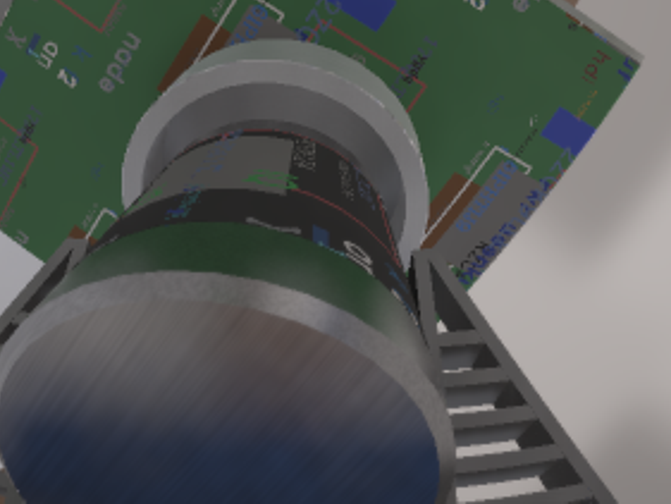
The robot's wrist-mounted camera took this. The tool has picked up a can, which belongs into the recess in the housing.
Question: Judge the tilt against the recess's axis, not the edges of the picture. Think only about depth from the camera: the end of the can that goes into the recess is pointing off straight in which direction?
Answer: Away from the camera
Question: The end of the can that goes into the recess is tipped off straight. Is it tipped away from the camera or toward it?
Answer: away
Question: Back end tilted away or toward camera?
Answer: toward
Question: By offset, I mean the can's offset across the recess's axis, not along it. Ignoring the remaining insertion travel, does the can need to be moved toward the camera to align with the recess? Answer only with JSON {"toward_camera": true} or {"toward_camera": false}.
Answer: {"toward_camera": true}
